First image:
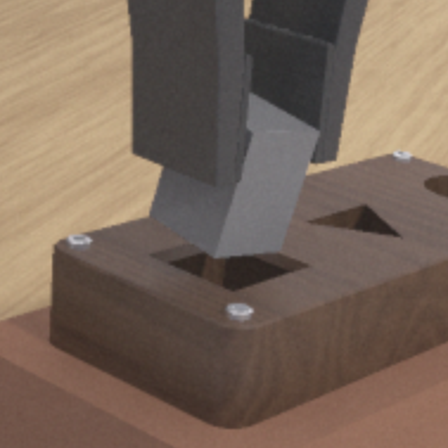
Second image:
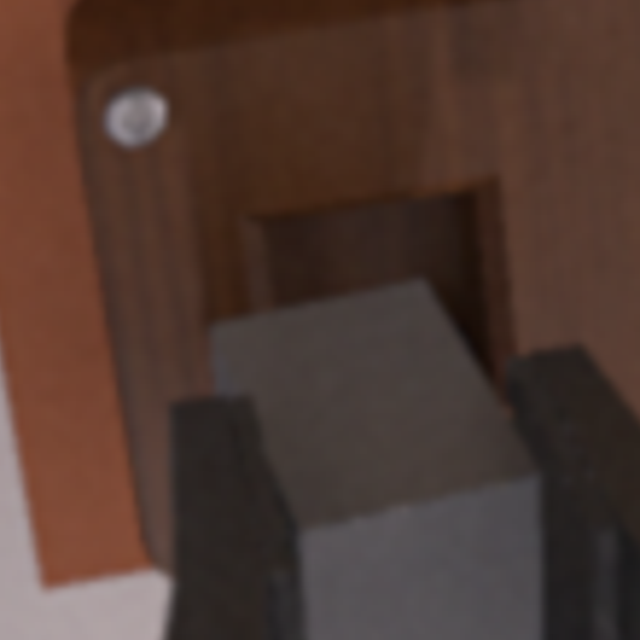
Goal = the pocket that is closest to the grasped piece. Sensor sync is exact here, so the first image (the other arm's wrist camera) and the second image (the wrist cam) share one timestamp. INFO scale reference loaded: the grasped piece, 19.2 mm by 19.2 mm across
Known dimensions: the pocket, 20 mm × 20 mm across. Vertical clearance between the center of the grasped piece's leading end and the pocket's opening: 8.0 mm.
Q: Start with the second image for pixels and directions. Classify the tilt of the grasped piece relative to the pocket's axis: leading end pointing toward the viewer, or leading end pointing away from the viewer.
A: toward
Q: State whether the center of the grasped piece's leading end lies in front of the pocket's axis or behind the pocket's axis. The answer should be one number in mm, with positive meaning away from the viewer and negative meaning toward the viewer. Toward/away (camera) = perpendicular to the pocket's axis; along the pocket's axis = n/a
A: 0.4
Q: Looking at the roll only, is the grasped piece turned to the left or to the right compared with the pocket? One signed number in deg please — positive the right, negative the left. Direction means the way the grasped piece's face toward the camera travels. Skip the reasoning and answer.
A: 2
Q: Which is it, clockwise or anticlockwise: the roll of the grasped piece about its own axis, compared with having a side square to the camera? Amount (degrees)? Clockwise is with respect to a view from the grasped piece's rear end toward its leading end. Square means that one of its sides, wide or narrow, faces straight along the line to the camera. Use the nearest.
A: clockwise, 18 degrees
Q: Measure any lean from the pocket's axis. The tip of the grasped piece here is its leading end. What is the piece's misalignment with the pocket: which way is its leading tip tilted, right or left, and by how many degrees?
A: Left, 5 degrees
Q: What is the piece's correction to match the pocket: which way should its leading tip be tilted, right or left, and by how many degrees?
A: Right, 5 degrees
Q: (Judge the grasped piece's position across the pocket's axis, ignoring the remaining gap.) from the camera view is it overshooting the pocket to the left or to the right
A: to the left
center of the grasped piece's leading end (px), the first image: (214, 233)
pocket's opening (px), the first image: (229, 260)
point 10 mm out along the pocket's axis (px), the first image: (233, 214)
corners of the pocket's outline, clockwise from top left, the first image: (160, 255), (227, 236), (298, 264), (232, 286)
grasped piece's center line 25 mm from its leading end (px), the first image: (251, 116)
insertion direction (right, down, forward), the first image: [-0.10, 0.92, 0.38]
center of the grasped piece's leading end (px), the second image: (322, 390)
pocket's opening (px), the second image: (384, 313)
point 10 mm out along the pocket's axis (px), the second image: (406, 368)
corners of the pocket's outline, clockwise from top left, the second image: (263, 234), (480, 197), (500, 390), (290, 427)
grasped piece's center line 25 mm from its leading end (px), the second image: (420, 590)
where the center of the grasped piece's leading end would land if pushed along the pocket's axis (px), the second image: (307, 345)
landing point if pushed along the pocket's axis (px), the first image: (211, 270)
